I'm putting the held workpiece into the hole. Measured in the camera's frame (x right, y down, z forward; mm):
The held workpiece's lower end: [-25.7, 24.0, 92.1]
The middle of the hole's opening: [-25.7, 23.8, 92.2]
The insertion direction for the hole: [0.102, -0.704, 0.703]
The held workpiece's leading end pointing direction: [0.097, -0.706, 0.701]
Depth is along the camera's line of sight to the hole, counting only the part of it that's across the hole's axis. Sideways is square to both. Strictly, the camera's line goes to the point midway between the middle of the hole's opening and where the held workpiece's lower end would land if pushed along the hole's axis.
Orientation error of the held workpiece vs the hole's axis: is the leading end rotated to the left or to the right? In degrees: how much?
left, 0.3°
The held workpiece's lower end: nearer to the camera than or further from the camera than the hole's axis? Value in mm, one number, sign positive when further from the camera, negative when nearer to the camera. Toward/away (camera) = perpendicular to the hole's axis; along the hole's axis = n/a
0.1
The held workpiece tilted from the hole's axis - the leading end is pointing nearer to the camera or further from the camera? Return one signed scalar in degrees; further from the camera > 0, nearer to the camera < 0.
0.0
